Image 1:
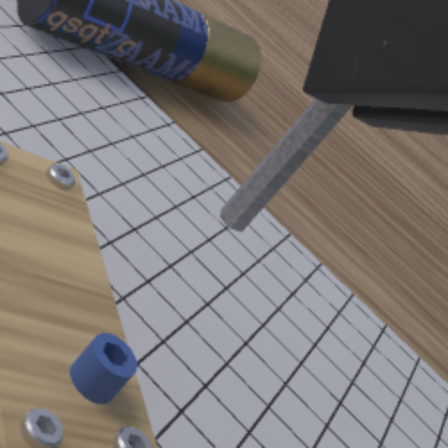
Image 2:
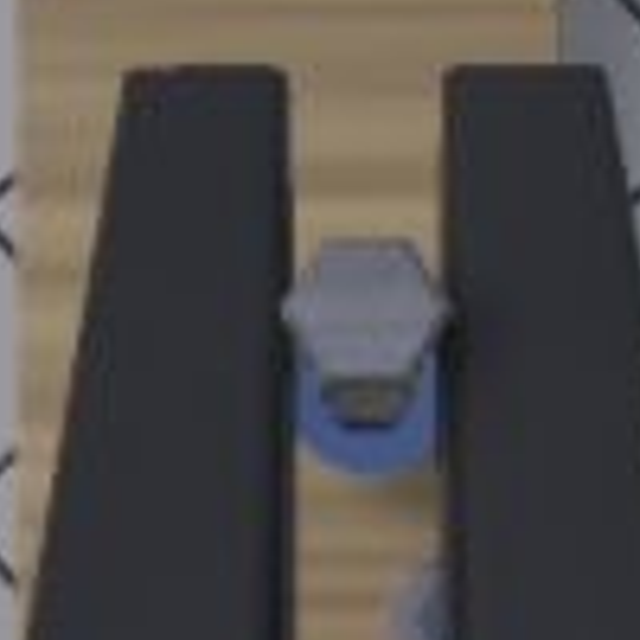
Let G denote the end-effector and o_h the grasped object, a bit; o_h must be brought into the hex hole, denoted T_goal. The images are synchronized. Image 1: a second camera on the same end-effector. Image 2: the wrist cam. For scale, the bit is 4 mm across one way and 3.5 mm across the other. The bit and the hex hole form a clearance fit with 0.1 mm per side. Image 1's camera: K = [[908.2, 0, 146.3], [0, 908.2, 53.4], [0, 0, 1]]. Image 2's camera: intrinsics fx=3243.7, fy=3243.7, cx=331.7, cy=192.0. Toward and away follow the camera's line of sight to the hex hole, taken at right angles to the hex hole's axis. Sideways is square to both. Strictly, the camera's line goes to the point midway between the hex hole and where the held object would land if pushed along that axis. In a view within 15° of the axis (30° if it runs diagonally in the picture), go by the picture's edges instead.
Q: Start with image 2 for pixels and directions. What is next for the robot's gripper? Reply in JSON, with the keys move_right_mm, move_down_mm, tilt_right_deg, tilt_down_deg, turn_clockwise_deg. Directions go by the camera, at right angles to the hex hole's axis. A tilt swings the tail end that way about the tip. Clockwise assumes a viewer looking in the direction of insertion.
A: {"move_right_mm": 0.0, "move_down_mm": 0.0, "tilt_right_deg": 0, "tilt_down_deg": 0, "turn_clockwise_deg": 0}
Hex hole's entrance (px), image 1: [115, 354]
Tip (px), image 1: [230, 221]
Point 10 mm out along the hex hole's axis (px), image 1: [157, 306]
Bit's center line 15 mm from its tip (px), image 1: [304, 136]
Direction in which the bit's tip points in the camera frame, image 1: [-0.57, 0.75, 0.34]
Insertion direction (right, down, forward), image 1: [-0.57, 0.75, 0.34]
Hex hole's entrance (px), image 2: [367, 389]
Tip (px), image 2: [366, 369]
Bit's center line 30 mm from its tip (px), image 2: [366, 330]
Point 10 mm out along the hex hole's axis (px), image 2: [367, 383]
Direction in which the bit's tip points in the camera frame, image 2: [0.01, 0.09, 1.00]
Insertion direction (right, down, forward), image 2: [0.01, 0.09, 1.00]
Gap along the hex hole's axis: 26 mm
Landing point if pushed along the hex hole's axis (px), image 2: [367, 390]
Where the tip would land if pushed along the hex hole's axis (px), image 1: [115, 354]
